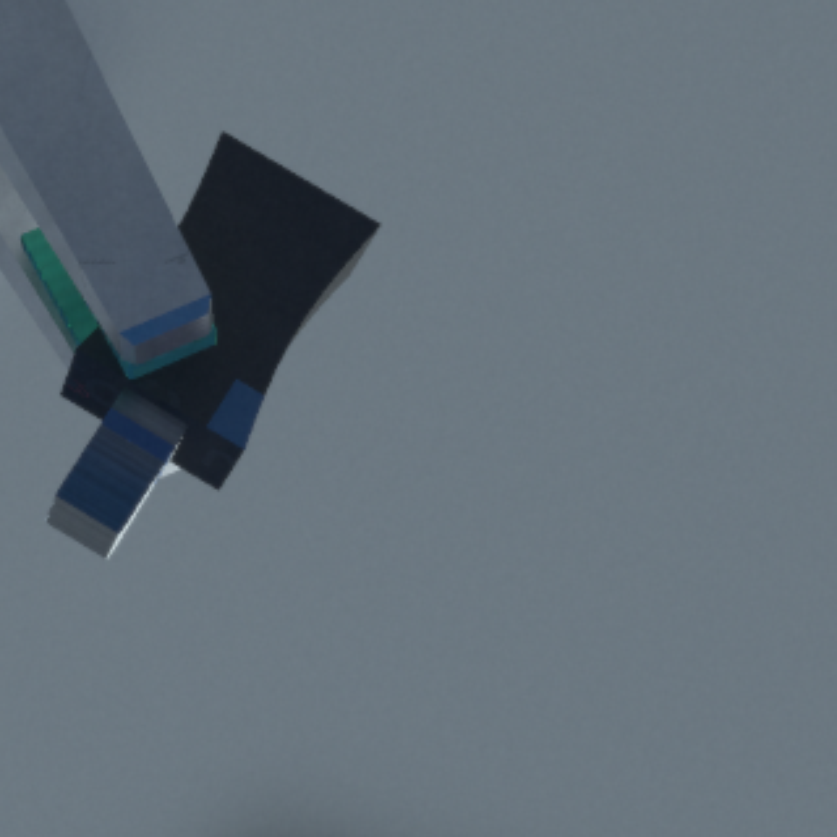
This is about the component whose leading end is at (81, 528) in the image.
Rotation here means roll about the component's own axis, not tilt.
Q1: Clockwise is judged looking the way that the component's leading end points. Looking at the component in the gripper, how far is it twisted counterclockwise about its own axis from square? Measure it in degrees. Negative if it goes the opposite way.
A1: 19
